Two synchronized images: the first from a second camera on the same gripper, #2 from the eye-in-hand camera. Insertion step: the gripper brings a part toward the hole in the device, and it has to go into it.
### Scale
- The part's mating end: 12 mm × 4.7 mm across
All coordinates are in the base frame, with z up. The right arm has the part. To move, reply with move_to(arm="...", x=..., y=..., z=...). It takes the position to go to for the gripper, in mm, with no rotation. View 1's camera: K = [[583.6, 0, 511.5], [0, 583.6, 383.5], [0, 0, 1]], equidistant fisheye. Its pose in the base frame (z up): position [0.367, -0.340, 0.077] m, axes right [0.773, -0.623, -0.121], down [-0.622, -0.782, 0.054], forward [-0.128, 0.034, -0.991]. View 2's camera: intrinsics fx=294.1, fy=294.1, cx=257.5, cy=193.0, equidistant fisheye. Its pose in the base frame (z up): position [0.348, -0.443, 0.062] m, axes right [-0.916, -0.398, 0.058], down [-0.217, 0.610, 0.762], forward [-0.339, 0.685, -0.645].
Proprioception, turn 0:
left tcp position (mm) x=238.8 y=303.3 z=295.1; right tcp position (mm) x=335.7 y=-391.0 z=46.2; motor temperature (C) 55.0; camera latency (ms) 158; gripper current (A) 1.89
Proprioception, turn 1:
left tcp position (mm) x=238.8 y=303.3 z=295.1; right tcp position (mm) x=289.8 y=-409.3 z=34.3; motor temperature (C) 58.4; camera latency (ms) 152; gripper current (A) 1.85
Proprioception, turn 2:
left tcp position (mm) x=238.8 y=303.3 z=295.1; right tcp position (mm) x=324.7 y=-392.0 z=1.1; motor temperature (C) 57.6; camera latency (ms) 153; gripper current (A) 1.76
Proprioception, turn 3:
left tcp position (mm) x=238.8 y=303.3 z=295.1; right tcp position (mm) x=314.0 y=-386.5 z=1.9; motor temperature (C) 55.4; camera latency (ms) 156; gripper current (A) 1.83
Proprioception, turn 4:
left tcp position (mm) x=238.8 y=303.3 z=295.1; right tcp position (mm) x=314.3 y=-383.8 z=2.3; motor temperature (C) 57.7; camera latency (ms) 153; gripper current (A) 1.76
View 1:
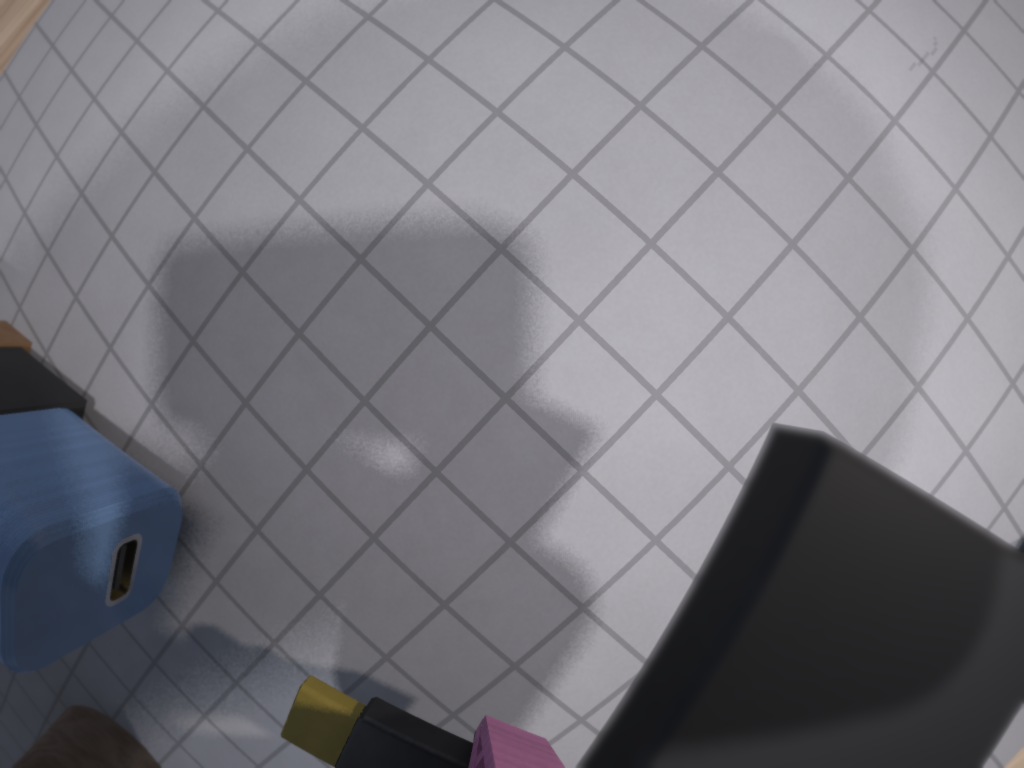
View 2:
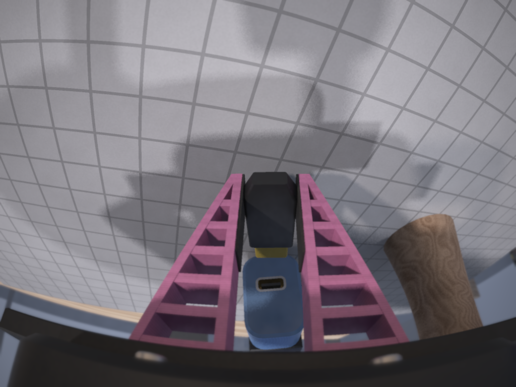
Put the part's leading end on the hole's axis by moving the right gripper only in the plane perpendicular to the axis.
move_to(arm="right", x=314.6, y=-383.7, z=-0.8)
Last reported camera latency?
153 ms
